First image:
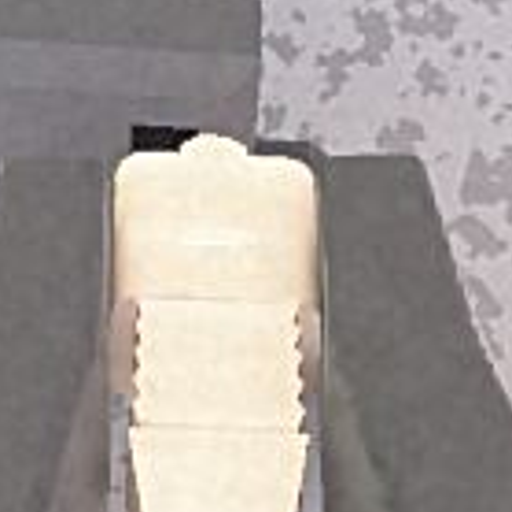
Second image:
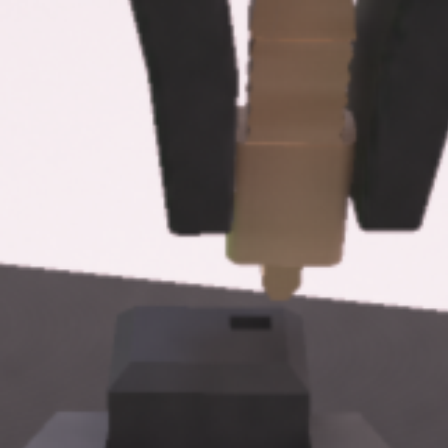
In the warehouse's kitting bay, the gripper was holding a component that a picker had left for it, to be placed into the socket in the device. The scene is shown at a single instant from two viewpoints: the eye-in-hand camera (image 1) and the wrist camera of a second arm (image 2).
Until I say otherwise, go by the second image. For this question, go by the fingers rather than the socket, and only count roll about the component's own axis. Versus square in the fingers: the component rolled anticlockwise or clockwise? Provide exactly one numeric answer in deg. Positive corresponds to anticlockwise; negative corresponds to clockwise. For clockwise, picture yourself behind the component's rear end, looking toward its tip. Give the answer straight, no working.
-4
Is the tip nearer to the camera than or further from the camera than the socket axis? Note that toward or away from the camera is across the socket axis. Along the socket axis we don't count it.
further
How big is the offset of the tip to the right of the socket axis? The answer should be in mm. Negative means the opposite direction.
3.1
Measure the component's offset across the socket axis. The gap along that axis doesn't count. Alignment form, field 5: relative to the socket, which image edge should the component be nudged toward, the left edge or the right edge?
Left edge
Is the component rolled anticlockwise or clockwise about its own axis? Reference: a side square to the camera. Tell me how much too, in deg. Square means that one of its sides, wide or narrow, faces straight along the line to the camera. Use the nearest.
Can't tell exactly from this view: somewhere between 8 degrees clockwise and 26 degrees anticlockwise. I'd look again from closer, or from another side.
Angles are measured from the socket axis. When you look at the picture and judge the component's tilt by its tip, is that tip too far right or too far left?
The tip is too far left.
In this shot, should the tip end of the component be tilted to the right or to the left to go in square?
It should be tilted to the right.
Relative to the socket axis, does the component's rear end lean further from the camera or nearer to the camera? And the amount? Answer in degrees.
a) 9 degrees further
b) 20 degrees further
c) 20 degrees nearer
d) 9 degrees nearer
d
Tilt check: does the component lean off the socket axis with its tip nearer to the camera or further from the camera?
further
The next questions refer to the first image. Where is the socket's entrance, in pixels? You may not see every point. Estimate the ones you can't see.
(164, 148)
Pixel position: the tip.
(212, 143)
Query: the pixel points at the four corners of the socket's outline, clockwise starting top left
(131, 124), (200, 128), (196, 172), (129, 168)
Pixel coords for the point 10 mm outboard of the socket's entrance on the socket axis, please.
(161, 214)
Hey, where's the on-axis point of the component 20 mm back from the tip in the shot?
(214, 331)
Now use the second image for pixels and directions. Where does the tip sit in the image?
(279, 297)
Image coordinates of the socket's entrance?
(250, 323)
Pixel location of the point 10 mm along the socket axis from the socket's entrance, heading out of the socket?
(253, 242)
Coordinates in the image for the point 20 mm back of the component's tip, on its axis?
(291, 140)
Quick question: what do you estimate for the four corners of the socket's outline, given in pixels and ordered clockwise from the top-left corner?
(230, 316), (270, 316), (271, 330), (230, 330)
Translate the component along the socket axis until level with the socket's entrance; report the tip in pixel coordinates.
(278, 316)
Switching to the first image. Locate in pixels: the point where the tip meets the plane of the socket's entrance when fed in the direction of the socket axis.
(212, 128)
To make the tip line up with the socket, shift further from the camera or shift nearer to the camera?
further
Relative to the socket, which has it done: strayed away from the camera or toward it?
toward
